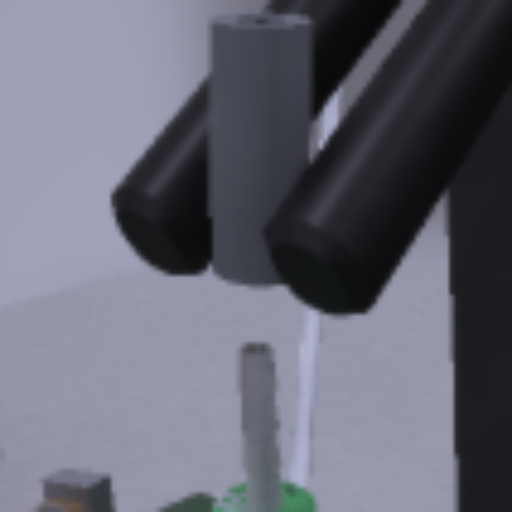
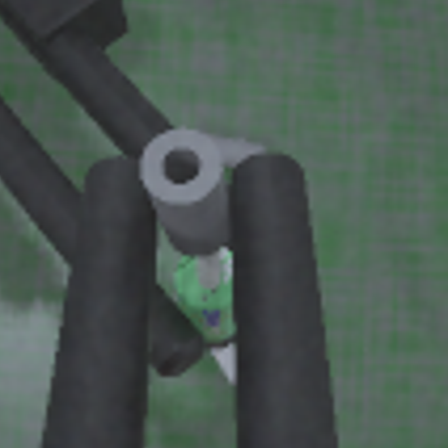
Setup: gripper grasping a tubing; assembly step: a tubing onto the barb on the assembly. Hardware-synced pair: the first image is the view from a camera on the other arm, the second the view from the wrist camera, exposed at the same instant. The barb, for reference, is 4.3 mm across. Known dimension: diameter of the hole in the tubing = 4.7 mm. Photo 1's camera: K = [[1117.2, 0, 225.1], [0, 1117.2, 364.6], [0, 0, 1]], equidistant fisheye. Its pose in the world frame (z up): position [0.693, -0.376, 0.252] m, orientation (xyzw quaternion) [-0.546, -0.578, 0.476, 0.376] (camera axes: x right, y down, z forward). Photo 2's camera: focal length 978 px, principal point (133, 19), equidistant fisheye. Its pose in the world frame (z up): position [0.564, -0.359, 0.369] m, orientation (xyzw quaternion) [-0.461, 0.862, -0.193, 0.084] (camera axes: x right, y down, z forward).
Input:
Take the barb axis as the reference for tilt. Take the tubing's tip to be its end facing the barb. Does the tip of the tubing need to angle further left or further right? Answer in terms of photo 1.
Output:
Further right
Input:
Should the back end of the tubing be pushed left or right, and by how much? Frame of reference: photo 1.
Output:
Left, 3°
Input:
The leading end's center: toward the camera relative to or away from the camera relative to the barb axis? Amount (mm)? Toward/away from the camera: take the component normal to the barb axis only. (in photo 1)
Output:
0.7 mm toward
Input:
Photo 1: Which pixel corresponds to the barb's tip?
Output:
(255, 349)
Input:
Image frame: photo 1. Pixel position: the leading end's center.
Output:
(259, 270)
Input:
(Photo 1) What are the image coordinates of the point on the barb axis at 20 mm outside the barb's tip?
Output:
(244, 165)
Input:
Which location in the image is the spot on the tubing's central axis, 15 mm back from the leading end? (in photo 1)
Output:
(260, 127)
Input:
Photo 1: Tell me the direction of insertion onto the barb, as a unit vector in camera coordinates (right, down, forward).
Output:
[0.06, 0.91, 0.42]
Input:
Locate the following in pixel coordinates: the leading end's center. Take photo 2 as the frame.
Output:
(198, 226)
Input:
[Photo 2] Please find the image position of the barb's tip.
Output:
(207, 244)
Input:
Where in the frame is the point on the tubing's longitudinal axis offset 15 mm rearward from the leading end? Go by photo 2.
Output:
(189, 193)
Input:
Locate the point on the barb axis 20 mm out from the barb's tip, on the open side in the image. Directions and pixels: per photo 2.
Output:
(204, 200)
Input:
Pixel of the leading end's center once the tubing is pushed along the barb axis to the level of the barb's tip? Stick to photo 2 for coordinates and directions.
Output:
(200, 244)
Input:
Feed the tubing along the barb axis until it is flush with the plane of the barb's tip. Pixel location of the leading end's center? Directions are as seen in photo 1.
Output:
(264, 351)
